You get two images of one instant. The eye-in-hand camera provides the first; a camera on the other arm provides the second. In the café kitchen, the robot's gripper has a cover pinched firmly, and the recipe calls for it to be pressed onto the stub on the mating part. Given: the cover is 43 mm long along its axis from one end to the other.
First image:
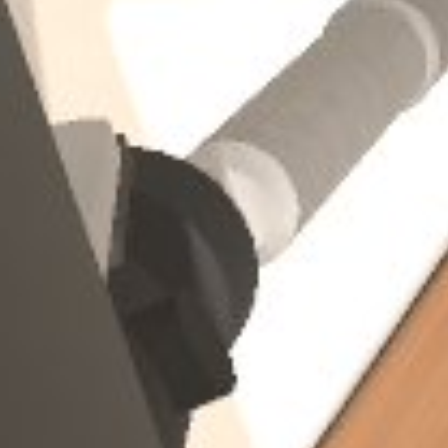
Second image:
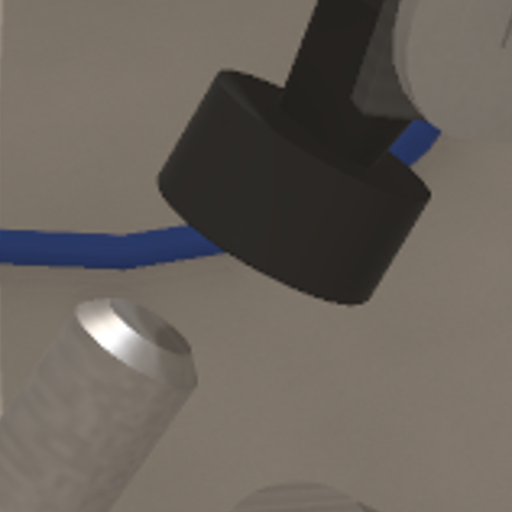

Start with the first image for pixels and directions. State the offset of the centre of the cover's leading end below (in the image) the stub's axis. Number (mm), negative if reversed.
+1.5
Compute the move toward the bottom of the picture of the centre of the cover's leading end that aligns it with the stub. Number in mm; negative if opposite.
-1.5
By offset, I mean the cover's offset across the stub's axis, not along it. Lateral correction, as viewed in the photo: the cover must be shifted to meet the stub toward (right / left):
Right
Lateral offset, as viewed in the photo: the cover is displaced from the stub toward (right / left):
Left
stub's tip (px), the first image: (225, 213)
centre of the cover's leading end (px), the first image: (139, 264)
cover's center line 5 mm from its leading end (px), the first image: (123, 284)
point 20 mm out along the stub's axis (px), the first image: (152, 289)
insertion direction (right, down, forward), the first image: [0.31, -0.34, 0.89]
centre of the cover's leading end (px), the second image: (262, 239)
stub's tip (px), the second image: (150, 326)
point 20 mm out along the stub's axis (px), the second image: (284, 130)
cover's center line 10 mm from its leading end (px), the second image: (322, 138)
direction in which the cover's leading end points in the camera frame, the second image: [-0.52, 0.84, 0.16]
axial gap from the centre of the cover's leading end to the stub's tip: 10.8 mm
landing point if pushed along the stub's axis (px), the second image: (191, 342)
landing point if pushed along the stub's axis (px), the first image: (178, 225)
